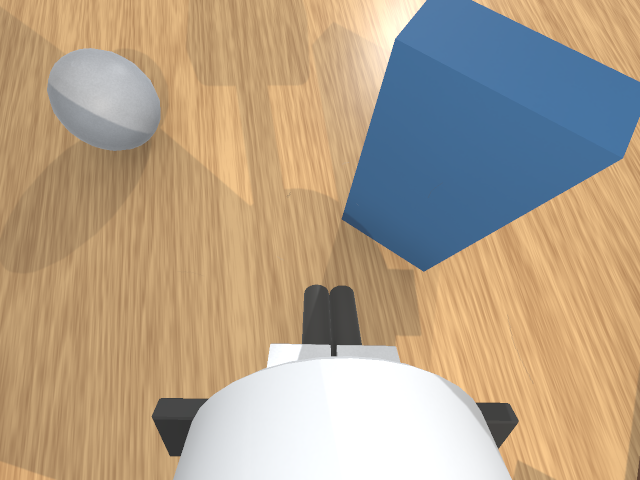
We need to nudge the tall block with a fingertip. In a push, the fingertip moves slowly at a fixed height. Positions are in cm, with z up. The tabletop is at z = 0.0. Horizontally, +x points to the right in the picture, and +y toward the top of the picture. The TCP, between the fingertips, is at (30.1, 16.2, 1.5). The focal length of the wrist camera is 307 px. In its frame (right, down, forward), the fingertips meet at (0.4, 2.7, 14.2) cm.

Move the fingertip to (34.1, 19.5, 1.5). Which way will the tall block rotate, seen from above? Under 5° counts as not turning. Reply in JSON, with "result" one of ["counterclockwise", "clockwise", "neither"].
{"result": "counterclockwise"}
